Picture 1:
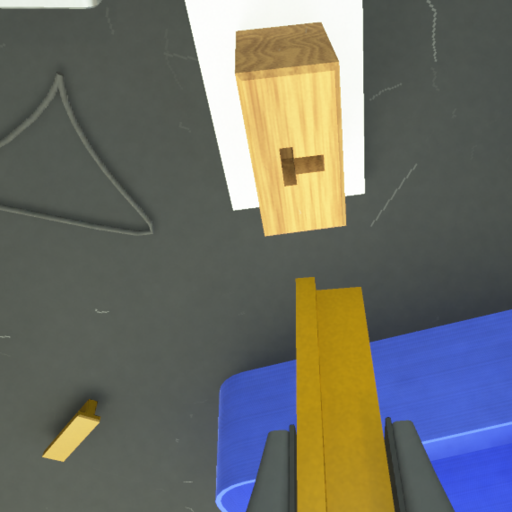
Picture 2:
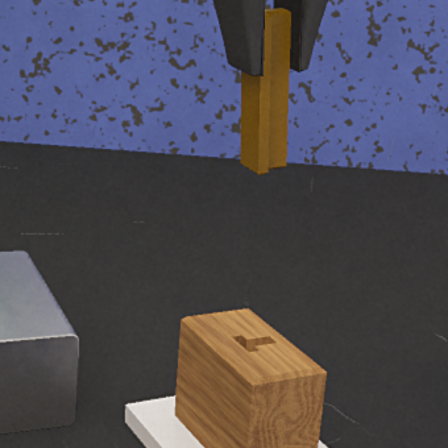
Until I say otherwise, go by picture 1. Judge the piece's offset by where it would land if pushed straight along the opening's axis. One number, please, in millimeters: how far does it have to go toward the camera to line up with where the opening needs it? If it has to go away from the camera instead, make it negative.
-4.4 mm
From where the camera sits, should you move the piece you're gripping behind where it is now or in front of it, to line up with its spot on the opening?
Behind
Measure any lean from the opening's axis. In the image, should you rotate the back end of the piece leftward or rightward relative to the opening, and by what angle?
Rightward, 5°
